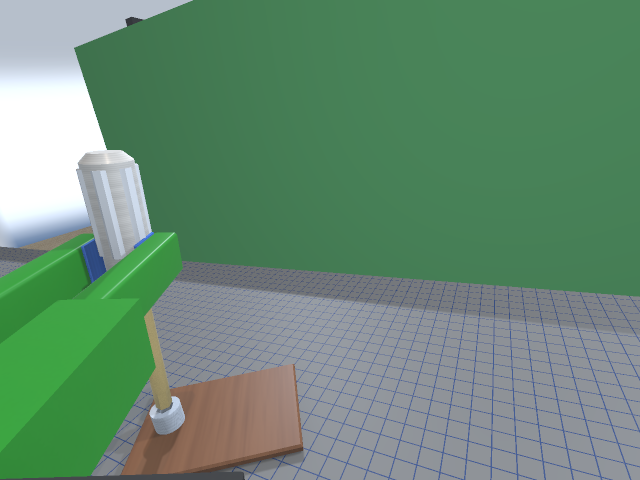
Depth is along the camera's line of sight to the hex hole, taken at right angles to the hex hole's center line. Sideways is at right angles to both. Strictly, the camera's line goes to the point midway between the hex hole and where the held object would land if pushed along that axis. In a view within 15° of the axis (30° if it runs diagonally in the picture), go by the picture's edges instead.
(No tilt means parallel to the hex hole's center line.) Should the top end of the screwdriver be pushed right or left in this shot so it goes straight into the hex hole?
Left.
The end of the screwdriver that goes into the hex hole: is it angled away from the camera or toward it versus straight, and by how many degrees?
Away from the camera, 6°
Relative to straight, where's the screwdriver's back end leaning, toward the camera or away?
It's leaning toward the camera.
